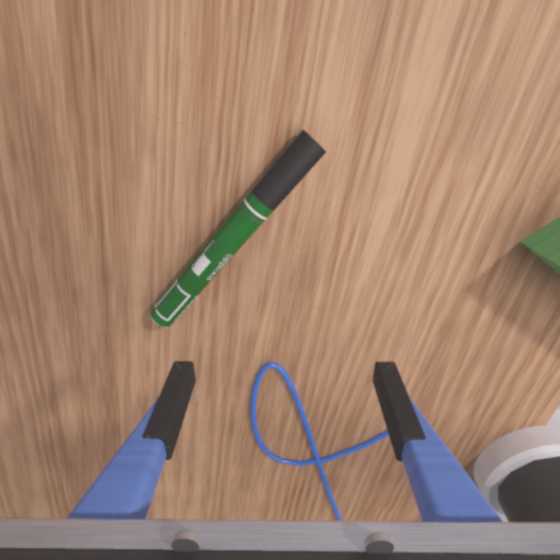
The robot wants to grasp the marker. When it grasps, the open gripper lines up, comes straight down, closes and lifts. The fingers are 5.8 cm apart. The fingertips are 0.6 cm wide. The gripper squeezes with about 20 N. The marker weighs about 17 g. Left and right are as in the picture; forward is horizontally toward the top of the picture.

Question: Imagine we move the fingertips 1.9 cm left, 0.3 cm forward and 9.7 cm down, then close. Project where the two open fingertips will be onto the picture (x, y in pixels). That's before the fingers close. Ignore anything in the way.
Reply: (199, 249) and (303, 249)

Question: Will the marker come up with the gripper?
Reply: No.
